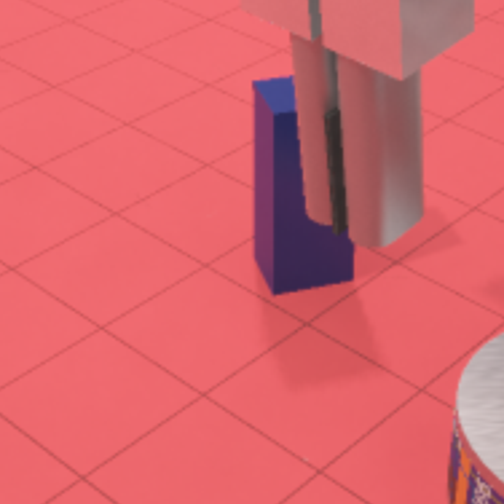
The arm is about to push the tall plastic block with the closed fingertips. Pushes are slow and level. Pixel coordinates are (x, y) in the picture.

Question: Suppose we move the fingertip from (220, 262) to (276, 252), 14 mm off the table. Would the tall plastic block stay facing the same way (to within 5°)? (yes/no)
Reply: no
